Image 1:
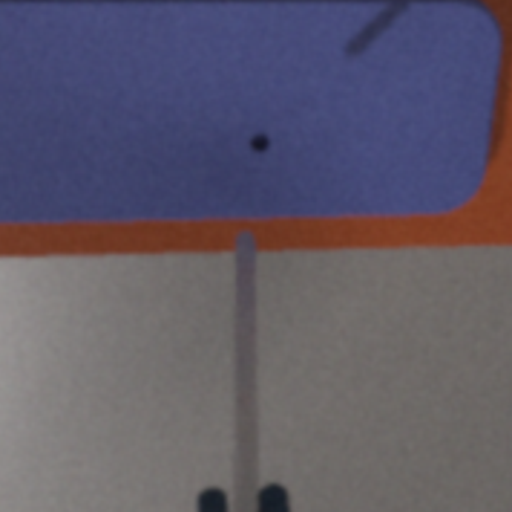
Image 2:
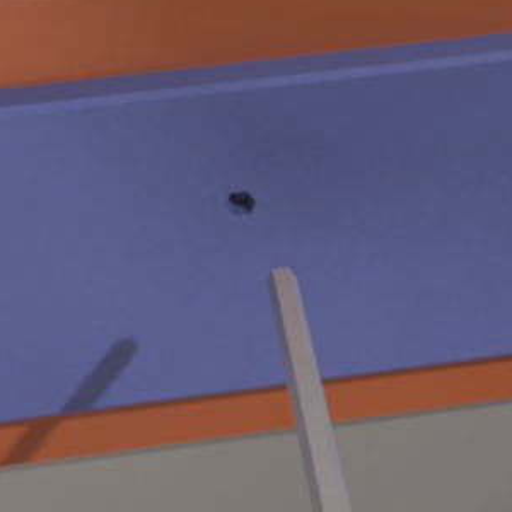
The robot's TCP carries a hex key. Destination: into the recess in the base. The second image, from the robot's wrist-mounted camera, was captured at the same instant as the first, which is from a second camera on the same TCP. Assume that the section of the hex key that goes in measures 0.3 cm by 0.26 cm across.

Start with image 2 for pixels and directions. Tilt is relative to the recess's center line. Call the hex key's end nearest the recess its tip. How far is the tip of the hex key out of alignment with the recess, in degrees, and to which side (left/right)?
3 degrees, left
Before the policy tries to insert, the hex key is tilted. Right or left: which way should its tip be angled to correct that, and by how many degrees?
Right, 3 degrees
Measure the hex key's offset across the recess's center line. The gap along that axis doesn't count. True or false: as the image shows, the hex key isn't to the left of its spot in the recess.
True
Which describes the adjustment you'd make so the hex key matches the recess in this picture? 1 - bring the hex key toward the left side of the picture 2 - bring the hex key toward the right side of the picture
1
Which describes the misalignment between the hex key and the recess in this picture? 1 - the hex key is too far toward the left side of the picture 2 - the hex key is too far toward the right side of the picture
2
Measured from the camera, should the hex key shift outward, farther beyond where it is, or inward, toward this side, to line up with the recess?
Outward
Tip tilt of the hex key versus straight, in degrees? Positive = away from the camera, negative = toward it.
+4°
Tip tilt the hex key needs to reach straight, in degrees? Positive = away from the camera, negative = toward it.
-4°
